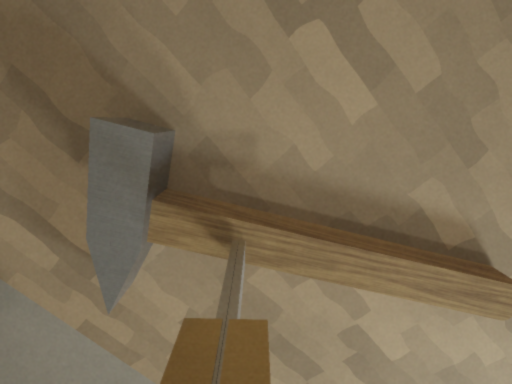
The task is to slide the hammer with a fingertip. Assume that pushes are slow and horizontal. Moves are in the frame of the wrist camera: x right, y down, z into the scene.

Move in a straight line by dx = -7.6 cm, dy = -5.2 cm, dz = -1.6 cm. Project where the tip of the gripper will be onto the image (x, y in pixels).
(96, 162)

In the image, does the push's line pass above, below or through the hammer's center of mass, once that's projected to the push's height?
Above it

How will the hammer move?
It slides, and turns counterclockwise by about 20° (seen from above).

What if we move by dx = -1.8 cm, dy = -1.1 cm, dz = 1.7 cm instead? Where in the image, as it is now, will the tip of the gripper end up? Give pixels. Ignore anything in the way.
(214, 226)

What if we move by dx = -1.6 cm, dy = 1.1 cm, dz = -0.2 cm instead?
(212, 269)
